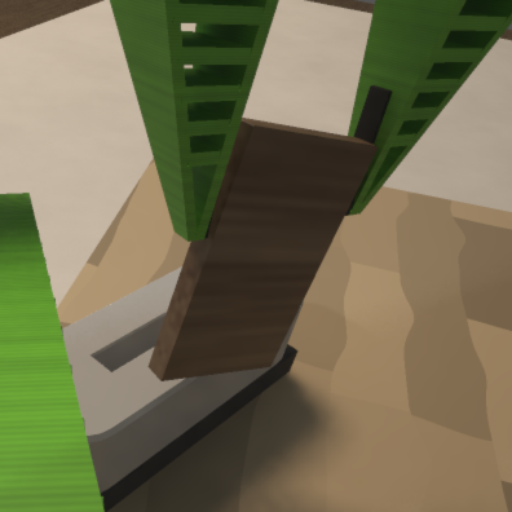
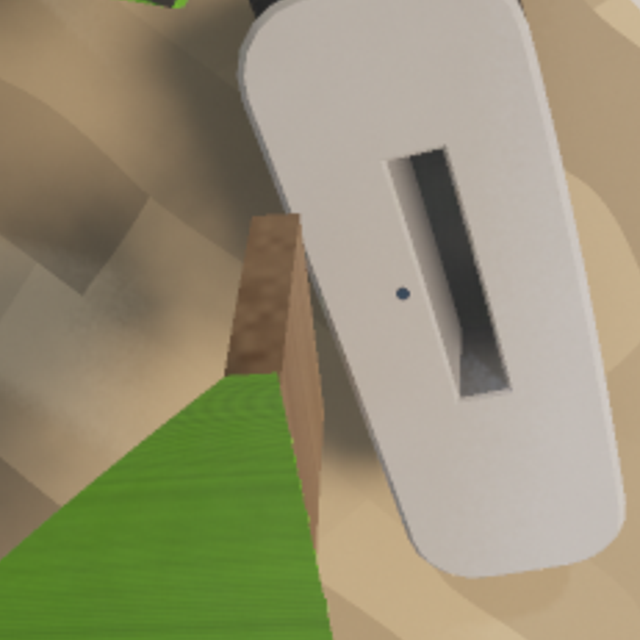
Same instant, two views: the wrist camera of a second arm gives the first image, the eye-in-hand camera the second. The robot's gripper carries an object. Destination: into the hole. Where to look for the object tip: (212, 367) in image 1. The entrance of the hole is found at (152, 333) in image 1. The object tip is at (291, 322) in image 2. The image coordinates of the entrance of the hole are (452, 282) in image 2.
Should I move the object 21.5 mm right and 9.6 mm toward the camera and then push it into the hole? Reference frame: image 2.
No. Swing the object's tail end 7° left and 12° toward the camera, pivoting on its tip. Twist it 15° counterclockwise, as seen from its tail end. Then make that move, and slide it straight in.
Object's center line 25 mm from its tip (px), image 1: (247, 284)
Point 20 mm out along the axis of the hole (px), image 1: (161, 277)
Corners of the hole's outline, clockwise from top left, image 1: (92, 355), (187, 301), (206, 313), (112, 370)
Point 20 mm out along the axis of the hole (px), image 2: (448, 346)
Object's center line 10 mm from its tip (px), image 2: (286, 368)
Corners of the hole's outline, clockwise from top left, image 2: (385, 162), (442, 149), (508, 390), (459, 400)
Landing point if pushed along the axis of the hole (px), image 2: (296, 307)
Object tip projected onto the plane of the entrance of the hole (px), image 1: (208, 380)
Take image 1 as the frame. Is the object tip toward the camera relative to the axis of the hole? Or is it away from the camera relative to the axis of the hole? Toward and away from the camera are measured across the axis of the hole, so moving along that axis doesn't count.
Toward
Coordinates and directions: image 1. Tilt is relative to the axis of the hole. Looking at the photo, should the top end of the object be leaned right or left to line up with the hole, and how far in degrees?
Left, 7°
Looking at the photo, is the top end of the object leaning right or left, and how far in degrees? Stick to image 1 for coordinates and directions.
Right, 7°
